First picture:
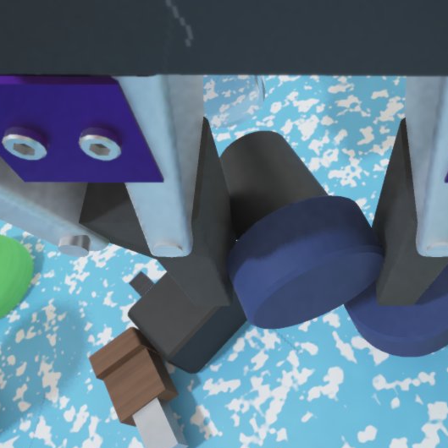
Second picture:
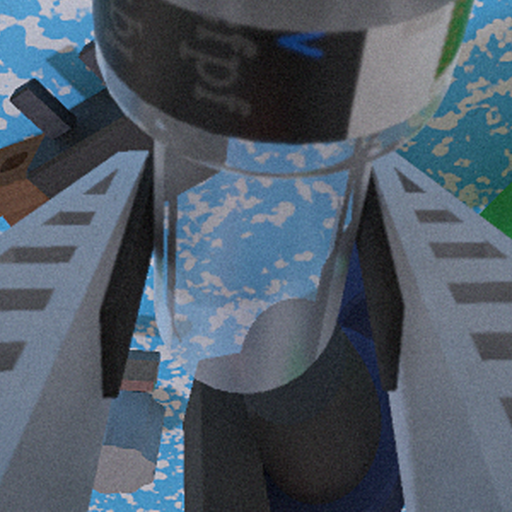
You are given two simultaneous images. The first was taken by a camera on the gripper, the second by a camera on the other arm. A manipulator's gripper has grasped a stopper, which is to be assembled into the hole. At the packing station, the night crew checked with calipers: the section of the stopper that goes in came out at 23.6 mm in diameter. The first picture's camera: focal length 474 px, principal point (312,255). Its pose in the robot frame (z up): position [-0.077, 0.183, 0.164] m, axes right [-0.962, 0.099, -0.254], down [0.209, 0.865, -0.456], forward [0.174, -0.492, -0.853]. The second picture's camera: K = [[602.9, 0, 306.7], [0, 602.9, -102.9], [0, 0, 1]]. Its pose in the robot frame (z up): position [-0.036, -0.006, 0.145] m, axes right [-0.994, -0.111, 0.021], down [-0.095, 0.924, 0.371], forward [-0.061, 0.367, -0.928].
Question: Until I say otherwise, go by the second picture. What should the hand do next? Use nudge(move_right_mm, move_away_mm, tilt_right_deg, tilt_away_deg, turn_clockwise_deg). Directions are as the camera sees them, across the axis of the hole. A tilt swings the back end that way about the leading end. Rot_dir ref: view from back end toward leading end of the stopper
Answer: nudge(-8.4, -3.2, -17, -7, 0)
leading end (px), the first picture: (253,158)
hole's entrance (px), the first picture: (214,93)
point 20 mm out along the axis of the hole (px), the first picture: (216,153)
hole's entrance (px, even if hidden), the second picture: (248,285)
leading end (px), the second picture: (291,356)
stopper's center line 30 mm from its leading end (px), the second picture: (323,428)
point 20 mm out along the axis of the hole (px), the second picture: (240,360)
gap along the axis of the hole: 22.4 mm
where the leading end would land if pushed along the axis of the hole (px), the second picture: (306,274)
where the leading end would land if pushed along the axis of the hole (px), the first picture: (247,90)
